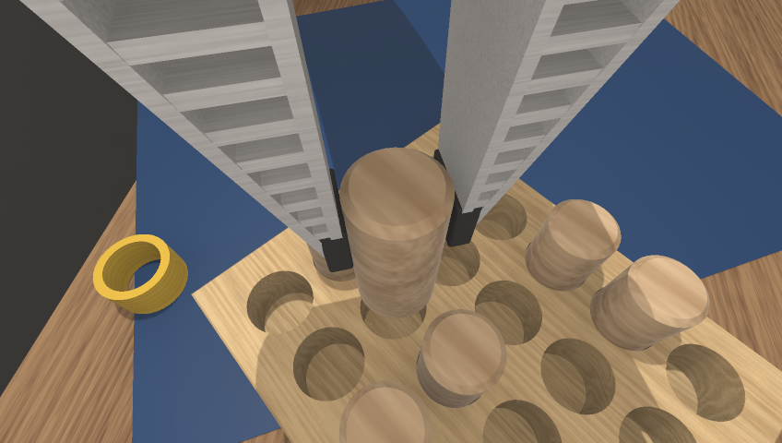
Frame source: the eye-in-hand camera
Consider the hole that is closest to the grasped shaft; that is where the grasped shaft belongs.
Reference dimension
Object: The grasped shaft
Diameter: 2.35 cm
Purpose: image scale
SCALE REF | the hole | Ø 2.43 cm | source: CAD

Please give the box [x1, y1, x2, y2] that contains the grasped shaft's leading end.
[364, 255, 426, 313]

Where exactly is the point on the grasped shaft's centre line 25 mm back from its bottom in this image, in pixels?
x=396, y=245

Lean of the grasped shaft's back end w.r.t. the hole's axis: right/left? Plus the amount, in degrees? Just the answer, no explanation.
0°

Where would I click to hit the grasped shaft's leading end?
x=395, y=283

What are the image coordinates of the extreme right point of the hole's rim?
x=426, y=306

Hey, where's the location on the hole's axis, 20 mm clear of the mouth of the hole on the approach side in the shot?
x=393, y=284

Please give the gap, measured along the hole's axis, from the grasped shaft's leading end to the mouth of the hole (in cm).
2.38

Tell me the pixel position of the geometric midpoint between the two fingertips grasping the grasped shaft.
x=393, y=227

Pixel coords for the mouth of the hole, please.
x=393, y=306

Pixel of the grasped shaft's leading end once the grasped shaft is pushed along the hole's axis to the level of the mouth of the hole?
x=395, y=309

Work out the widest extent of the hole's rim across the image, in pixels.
66

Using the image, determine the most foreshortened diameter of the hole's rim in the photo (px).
63
